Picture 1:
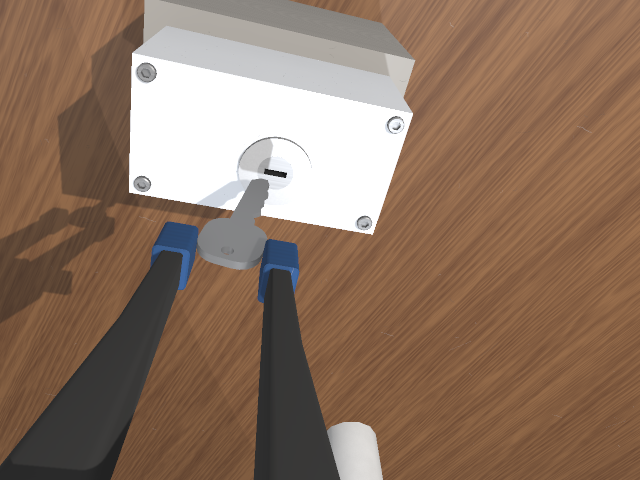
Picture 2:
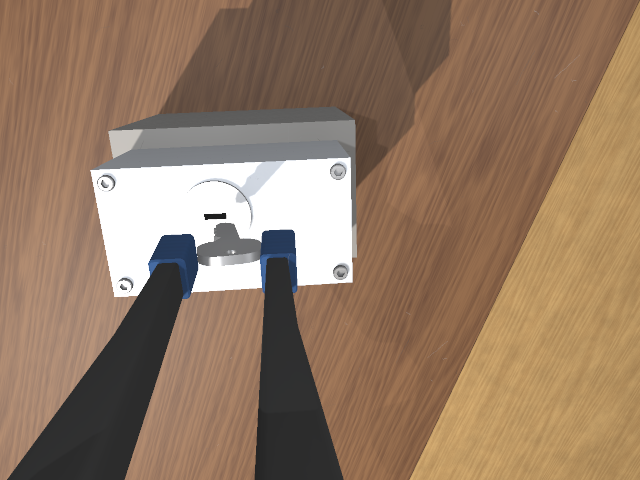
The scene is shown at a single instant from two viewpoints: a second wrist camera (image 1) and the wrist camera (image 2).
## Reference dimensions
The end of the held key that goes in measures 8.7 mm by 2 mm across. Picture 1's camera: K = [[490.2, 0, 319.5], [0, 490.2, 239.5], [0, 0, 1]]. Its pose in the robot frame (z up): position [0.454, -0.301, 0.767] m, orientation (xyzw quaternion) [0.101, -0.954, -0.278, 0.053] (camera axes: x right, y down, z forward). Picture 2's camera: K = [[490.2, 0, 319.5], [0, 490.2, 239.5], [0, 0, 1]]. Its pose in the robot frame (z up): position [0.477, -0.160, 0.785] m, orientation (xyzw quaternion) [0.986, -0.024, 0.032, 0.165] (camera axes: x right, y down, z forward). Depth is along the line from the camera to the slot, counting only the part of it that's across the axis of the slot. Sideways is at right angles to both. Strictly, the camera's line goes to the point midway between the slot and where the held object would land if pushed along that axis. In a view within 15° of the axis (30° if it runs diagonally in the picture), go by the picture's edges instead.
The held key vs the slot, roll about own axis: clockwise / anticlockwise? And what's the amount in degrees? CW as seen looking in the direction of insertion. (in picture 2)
1° clockwise

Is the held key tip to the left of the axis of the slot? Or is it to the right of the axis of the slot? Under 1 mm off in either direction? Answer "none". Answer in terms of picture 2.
right

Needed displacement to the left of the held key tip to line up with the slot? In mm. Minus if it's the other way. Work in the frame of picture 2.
4

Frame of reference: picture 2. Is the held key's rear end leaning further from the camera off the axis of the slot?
no

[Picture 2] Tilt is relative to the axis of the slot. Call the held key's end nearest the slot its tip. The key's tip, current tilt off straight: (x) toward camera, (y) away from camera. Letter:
y

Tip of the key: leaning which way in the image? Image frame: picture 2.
Left

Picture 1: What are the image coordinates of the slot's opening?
[275, 173]

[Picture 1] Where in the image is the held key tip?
[264, 181]

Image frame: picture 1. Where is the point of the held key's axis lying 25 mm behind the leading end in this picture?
[246, 215]

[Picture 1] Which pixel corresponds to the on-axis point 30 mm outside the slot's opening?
[272, 209]

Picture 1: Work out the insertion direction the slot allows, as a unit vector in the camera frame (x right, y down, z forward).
[-0.04, -0.54, 0.84]

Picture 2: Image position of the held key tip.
[222, 225]

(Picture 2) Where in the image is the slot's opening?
[215, 216]

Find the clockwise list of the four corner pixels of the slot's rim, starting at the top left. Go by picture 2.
[203, 214], [226, 213], [226, 218], [204, 219]

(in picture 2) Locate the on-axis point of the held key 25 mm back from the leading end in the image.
[226, 239]

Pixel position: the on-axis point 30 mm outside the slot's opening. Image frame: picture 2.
[204, 239]

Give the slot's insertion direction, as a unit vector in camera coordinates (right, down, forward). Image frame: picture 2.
[-0.07, -0.32, 0.94]

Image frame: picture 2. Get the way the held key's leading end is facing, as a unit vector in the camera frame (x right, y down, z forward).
[-0.24, -0.23, 0.94]

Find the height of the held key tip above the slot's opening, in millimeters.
11

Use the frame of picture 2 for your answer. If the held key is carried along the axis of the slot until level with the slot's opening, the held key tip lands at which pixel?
[225, 217]

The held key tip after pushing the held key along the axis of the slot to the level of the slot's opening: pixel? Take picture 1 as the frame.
[265, 169]
